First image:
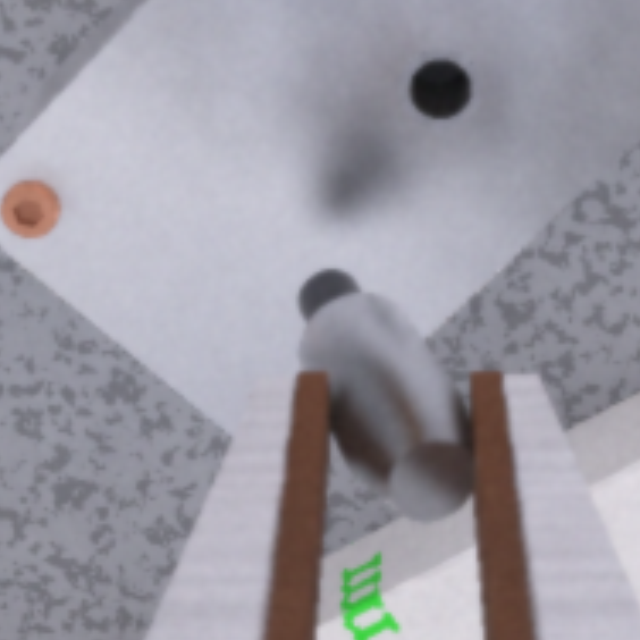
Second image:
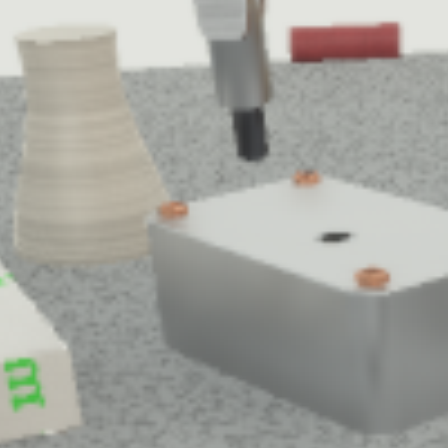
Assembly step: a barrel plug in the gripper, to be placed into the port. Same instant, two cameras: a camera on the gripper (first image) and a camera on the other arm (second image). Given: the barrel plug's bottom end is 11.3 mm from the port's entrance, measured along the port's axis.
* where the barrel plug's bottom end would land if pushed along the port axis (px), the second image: (260, 222)
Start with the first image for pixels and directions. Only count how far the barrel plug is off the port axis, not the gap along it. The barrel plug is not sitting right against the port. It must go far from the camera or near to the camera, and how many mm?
Near to the camera, by 15.4 mm.
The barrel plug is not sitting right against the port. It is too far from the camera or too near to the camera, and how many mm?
Too far from the camera, by 15.4 mm.
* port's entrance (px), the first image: (440, 89)
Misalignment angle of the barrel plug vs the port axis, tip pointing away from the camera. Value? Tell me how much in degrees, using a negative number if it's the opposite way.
1
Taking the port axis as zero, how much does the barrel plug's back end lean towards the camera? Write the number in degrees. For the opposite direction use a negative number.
1
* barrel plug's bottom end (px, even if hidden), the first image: (327, 294)
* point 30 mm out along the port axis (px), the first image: (450, 213)
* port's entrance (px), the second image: (335, 237)
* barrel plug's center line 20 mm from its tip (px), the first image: (385, 397)
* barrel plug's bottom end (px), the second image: (253, 156)
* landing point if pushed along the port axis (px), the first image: (331, 243)
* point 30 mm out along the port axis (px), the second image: (321, 51)
